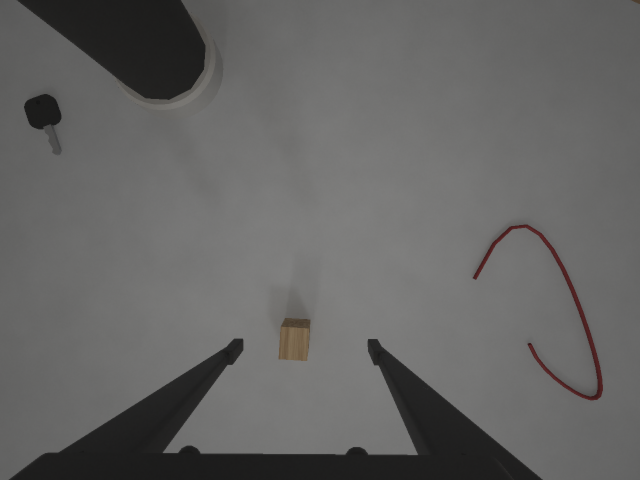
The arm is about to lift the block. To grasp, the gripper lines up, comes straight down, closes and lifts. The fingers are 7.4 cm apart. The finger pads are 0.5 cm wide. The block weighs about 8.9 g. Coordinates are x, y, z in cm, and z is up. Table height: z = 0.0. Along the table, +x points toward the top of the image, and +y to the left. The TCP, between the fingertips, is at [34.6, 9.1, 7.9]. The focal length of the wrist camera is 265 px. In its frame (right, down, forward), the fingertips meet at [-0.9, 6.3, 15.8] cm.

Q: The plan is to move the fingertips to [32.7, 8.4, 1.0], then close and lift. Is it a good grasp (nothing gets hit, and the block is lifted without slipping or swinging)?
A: Yes.
